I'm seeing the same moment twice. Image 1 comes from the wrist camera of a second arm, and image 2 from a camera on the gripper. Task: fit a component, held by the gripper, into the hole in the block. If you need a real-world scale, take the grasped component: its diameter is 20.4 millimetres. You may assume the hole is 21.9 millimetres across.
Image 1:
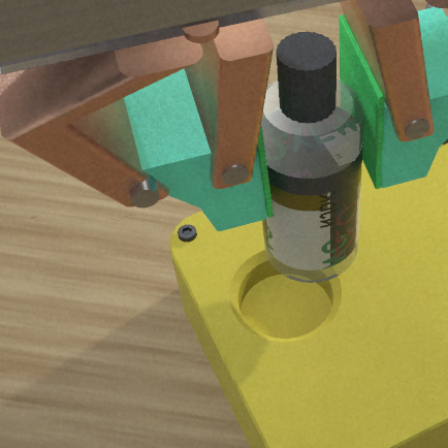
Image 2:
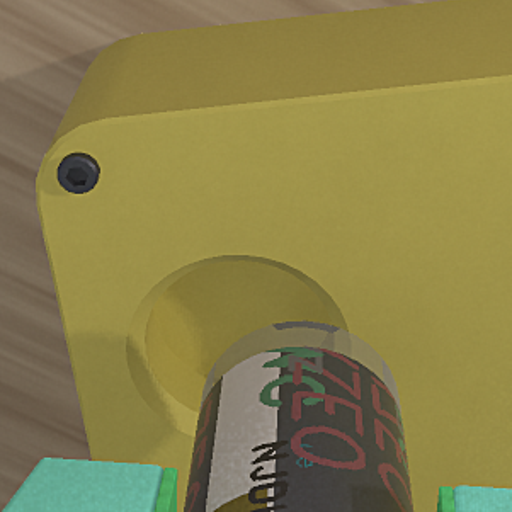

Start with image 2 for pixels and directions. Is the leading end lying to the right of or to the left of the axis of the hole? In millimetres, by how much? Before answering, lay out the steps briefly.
Leading end at (300, 396), hole at (238, 353)
Gap along the axis ≈ 10.5 mm
Pushed straight in, it lands at (301, 336)
Its miss has a component of 61.2 px to the right
Scale that way ≈ 8.82 px/mm
Offset = 61.2 / 8.82 = 6.9 mm
Answer: 6.9 mm right
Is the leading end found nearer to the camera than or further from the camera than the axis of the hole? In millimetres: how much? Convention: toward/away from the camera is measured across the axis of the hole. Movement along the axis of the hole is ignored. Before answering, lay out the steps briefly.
Image 2: leading end at (300, 396), hole at (238, 353)
Image 1: leading end at (311, 250), hole at (285, 292)
Let g be the gap along the axis, d the offset away from image 2's camera, and s the offset to the right in image 2
s ≈ 6.9 mm
In image 2 it looks 3.8 mm out along the axis: 0.59 g + 0.81 d - 0.04 s = 3.8
In image 1 it looks 9.1 mm out along the axis: 0.53 g - 0.83 d + 0.2 s = 9.1
Solving: g = 10.5 mm, d = -2.6 mm
Answer: 2.6 mm nearer
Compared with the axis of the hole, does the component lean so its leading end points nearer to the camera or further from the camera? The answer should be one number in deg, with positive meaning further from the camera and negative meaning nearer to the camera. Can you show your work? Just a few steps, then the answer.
If it were straight, the component would be seen about 38° from end-on
It's seen about 35° from end-on
Its tail end leans 38 - 35 = 3° nearer to the camera, so its leading end points further from the camera
Answer: +3
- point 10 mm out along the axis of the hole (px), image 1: (284, 268)
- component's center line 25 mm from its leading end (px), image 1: (309, 173)
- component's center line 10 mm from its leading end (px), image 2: (299, 460)
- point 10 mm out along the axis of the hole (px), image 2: (233, 412)
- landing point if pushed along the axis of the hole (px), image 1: (311, 275)
